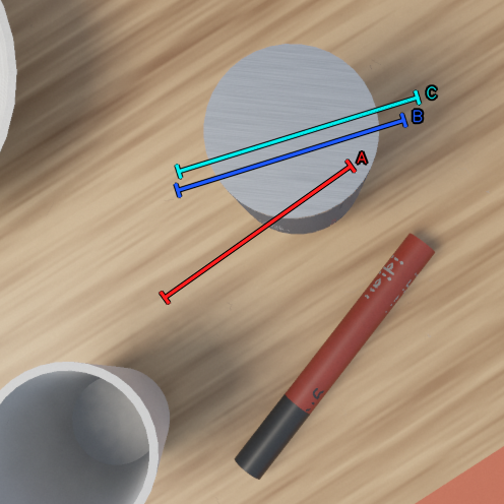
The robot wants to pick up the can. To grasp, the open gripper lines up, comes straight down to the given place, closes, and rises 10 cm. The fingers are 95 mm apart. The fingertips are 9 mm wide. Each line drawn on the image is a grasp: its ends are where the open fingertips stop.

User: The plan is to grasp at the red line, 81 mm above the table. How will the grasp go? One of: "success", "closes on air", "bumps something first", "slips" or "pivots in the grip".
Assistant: bumps something first
